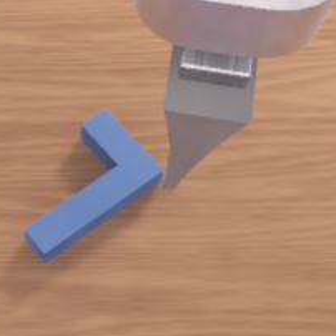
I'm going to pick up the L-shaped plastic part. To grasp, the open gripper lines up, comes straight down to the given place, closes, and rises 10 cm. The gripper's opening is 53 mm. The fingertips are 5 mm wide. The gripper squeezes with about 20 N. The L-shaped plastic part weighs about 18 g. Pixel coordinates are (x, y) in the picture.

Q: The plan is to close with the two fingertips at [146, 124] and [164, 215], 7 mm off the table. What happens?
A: It slips out as the fingers close.
